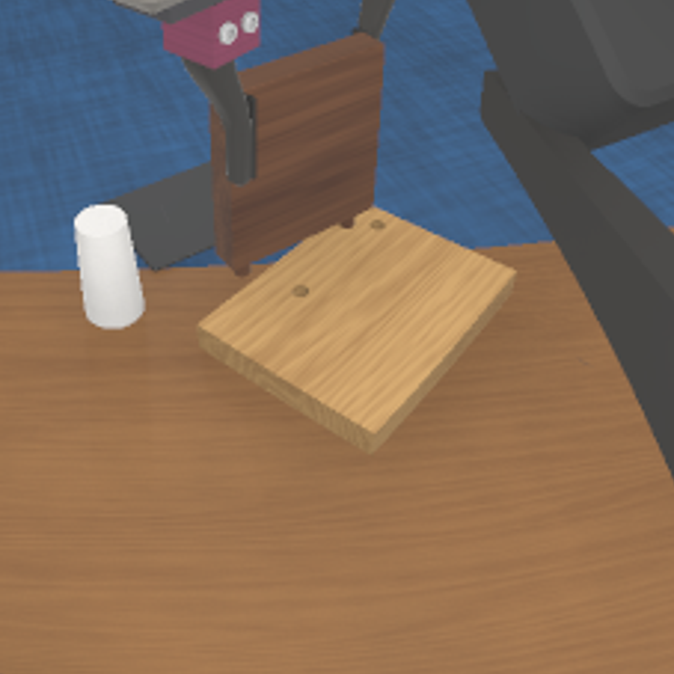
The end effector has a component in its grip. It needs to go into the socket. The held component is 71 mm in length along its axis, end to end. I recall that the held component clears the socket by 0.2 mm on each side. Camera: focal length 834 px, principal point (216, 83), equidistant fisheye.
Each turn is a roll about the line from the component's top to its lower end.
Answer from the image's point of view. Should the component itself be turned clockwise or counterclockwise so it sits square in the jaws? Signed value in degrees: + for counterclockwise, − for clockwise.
15

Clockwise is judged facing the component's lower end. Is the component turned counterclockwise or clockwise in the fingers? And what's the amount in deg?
Counterclockwise, 15 degrees

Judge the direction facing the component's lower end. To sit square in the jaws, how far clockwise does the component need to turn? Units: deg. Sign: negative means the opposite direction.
15

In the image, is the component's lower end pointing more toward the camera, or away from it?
Away
